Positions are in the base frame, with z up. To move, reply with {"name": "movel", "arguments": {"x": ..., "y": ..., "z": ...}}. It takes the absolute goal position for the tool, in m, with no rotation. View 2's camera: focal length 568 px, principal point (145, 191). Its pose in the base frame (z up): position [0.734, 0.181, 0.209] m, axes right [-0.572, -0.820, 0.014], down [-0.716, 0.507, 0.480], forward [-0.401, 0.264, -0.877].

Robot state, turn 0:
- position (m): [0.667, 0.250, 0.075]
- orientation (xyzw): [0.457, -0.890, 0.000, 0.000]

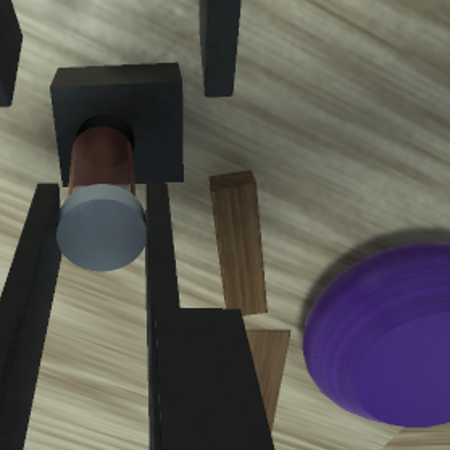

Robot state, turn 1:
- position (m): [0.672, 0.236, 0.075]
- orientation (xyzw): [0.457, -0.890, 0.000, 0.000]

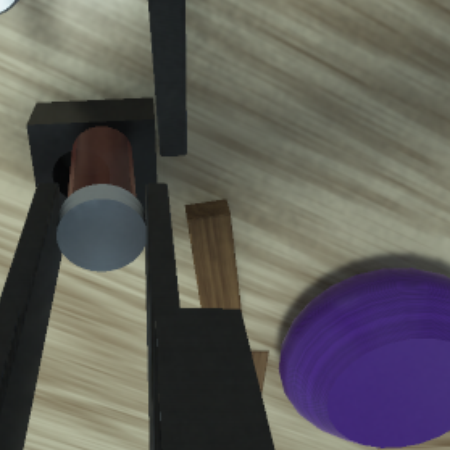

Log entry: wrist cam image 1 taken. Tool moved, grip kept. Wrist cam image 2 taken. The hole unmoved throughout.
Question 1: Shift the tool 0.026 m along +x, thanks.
{"name": "movel", "arguments": {"x": 0.698, "y": 0.236, "z": 0.075}}
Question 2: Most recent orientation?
[0.457, -0.890, 0.000, 0.000]
